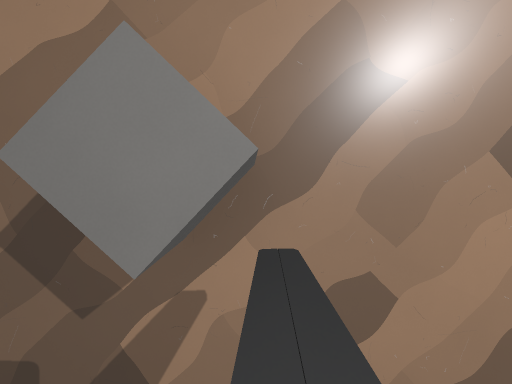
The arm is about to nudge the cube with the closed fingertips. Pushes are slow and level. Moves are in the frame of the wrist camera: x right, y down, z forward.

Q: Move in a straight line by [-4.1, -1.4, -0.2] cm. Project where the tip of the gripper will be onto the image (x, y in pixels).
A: [157, 212]

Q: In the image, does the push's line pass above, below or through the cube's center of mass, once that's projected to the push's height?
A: Below it

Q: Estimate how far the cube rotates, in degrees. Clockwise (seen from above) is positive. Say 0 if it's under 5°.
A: 19

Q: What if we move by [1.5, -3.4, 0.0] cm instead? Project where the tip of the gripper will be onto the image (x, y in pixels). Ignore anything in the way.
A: [320, 154]

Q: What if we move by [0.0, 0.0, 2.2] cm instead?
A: [273, 240]

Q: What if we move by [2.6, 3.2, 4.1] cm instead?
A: [320, 295]

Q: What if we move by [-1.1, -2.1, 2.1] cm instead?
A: [247, 192]

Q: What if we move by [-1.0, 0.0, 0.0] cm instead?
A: [250, 252]

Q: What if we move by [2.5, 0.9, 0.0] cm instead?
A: [348, 278]

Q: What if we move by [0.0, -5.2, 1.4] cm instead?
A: [274, 116]
